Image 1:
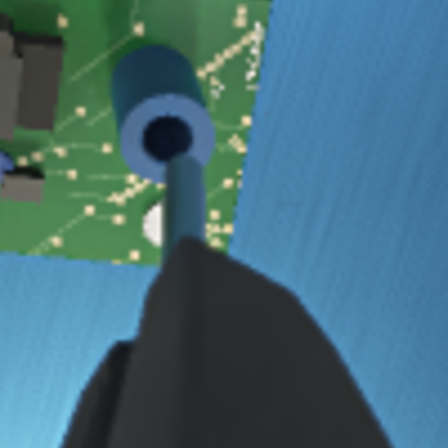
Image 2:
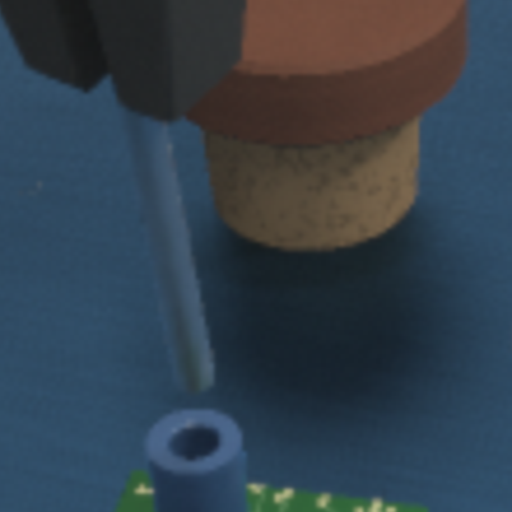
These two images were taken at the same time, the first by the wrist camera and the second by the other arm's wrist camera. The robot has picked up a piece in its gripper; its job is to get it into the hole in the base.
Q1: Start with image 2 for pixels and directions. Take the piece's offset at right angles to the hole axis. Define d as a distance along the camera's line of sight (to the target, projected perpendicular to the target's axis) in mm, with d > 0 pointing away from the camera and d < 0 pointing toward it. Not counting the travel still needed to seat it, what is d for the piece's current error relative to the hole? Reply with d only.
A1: 0.7
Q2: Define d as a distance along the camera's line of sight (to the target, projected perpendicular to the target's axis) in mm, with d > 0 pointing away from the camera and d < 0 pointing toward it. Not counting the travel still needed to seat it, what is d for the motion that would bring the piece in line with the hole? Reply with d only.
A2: -0.7
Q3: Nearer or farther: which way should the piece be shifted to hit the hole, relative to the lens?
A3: Nearer
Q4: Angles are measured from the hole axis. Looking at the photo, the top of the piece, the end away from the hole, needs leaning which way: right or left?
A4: right
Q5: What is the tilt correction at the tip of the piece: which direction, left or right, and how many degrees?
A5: Left, 3.6°
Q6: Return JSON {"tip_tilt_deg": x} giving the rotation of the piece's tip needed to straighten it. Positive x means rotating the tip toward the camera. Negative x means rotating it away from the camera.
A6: {"tip_tilt_deg": 5.4}
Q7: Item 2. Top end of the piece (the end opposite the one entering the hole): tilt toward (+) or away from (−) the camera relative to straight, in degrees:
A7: 5.4°
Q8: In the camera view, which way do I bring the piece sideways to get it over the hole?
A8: To the left
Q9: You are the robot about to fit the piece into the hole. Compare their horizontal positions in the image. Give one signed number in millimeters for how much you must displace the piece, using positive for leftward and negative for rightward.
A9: +0.8 mm
